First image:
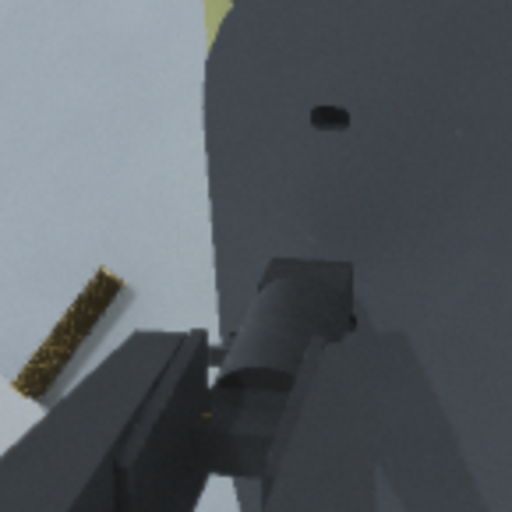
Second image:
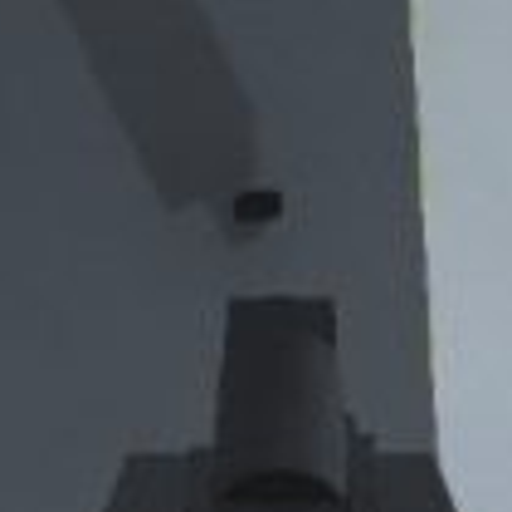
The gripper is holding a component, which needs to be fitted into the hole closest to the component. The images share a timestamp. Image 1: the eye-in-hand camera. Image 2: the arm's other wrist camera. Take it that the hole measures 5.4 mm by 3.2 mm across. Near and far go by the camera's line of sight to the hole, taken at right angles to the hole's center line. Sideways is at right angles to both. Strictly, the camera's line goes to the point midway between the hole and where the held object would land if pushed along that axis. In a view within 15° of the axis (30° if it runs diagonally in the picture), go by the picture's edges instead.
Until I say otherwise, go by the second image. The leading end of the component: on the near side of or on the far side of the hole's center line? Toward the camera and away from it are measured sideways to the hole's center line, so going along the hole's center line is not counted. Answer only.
far side

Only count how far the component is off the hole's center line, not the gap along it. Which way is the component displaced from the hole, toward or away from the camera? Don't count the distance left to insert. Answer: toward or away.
away

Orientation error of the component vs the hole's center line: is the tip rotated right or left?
right

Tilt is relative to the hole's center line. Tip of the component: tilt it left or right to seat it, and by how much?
Left by 10°
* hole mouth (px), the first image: [338, 321]
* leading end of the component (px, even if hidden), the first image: [317, 270]
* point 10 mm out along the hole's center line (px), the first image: [315, 348]
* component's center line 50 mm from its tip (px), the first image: [254, 427]
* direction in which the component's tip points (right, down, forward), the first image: [0.01, -0.40, 0.92]
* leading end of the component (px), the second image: [280, 308]
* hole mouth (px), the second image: [258, 206]
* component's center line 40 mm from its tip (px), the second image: [280, 497]
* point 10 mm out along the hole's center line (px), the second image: [276, 237]
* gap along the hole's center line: 4.9 mm
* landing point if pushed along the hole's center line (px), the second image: [271, 292]
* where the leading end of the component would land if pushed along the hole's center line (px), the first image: [329, 258]

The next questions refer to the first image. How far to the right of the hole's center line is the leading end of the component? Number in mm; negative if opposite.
-0.8

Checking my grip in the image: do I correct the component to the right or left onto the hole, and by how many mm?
Right, 0.8 mm
